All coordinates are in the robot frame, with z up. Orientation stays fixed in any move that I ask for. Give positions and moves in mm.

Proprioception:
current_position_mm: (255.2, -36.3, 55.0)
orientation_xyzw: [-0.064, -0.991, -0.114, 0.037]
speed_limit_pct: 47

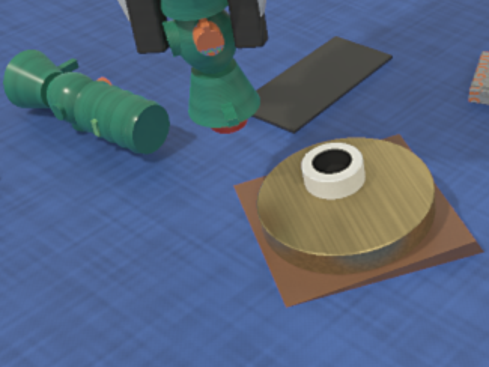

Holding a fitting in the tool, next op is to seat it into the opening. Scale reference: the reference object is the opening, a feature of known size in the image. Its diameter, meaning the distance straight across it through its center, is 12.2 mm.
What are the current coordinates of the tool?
(255.2, -36.3, 55.0)
